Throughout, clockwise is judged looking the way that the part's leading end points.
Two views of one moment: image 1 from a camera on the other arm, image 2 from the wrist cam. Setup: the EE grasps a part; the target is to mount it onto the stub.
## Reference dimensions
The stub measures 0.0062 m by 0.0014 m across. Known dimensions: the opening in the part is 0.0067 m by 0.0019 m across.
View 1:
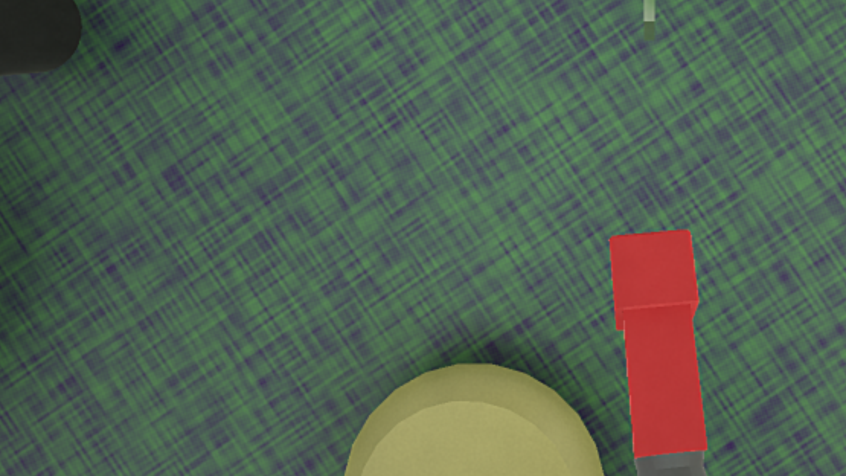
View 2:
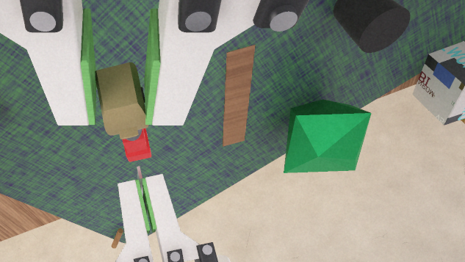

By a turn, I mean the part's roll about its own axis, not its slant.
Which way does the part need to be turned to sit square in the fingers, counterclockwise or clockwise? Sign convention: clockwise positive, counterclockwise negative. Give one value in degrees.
11
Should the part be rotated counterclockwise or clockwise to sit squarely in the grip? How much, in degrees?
clockwise, 11°
